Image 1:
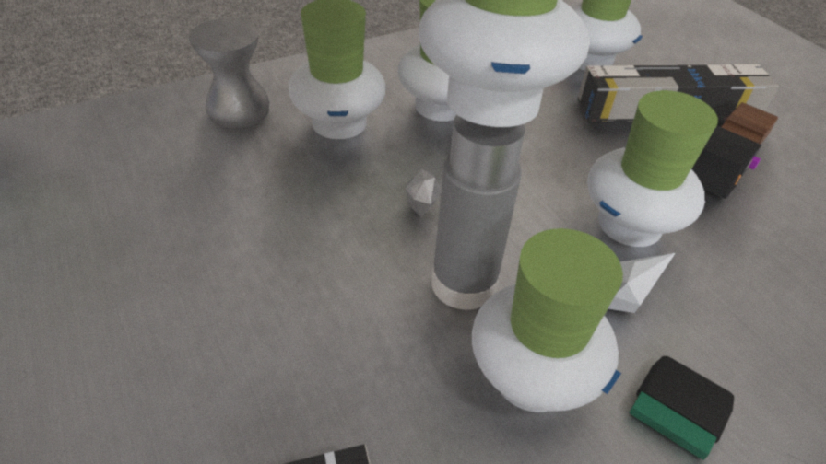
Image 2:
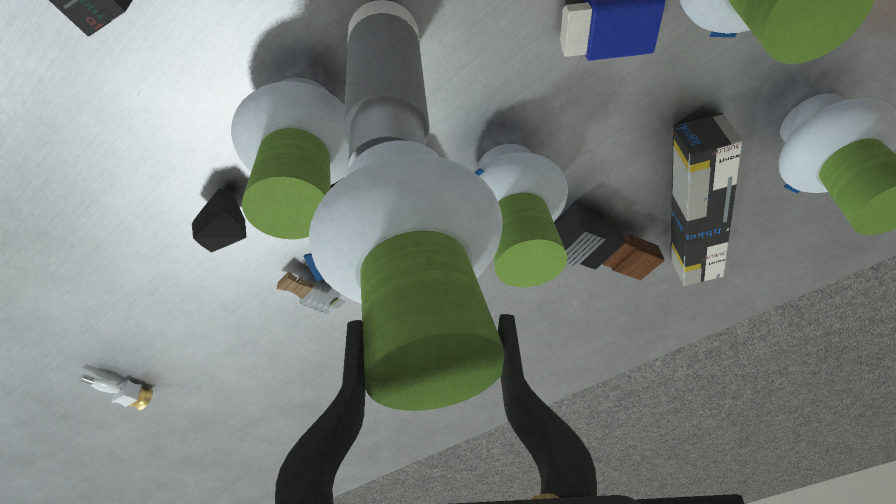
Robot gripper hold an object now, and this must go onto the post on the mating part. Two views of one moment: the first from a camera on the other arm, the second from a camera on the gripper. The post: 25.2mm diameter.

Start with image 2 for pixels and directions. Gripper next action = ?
Tilt the object's rear end 6° left, pivoting on its leading end. Shift the object 2 mm left. Then guide it straight on.
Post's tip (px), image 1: (489, 124)
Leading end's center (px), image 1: (492, 103)
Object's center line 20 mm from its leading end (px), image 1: (501, 48)
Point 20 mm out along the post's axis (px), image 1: (497, 74)
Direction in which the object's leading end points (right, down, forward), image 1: [-0.06, 0.77, 0.64]
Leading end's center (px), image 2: (396, 182)
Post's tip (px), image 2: (388, 169)
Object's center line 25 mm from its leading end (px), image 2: (408, 239)
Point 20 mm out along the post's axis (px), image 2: (390, 212)
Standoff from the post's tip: 7 mm
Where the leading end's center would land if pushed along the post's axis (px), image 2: (395, 168)
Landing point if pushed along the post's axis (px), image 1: (489, 120)
